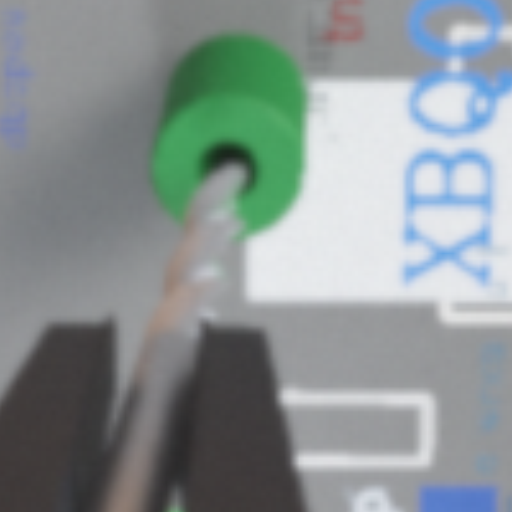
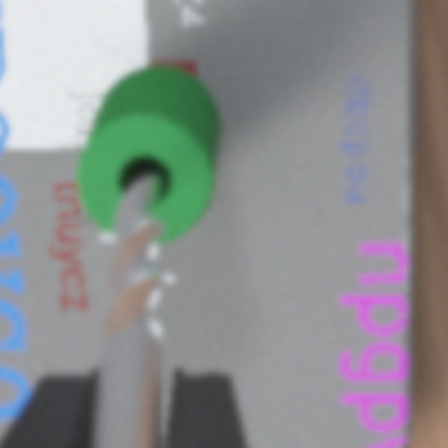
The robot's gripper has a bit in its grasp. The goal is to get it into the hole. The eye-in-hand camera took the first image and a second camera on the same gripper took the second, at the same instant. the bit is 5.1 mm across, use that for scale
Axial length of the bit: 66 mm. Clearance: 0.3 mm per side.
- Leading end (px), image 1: (224, 188)
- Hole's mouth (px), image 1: (227, 170)
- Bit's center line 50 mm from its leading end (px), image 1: (149, 444)
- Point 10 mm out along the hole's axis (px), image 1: (222, 211)
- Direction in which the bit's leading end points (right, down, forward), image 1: [0.04, -0.34, 0.94]
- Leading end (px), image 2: (142, 195)
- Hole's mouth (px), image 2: (145, 181)
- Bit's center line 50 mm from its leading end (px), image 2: (127, 433)
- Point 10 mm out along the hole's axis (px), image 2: (137, 214)
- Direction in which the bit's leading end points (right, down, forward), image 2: [-0.06, -0.39, 0.92]
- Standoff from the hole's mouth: 5 mm
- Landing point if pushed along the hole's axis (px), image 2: (145, 181)
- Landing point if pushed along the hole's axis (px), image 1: (227, 170)
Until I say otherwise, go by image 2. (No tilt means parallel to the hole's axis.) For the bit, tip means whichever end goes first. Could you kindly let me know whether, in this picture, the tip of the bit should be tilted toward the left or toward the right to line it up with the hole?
The tip should be tilted toward the right.
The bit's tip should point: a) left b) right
b
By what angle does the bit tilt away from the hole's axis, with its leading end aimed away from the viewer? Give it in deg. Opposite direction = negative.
-0.6
